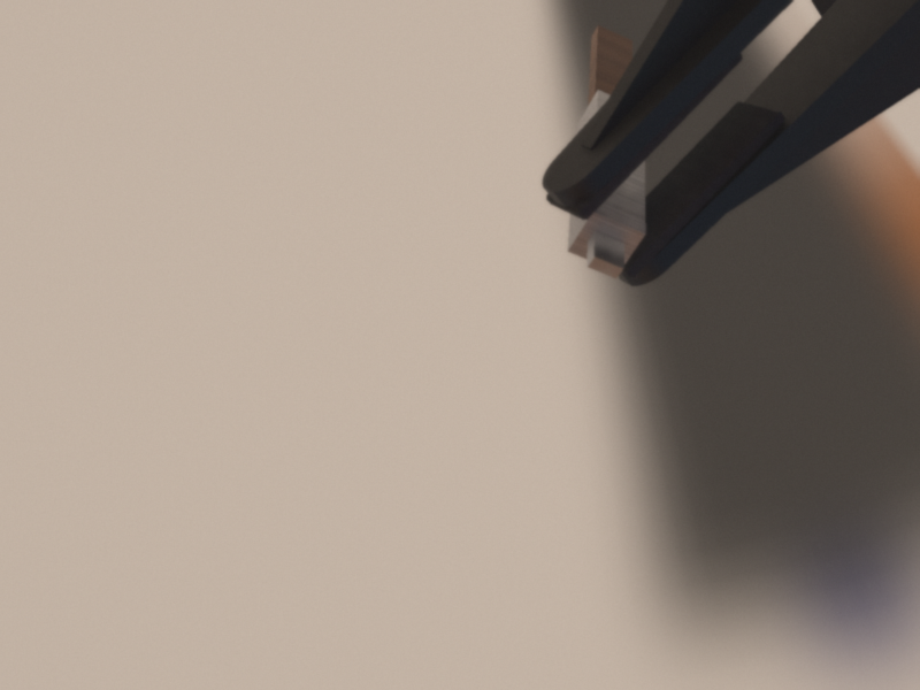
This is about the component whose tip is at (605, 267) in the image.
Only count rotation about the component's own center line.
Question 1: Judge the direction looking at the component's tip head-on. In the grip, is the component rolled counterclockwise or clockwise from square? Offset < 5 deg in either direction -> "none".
Counterclockwise
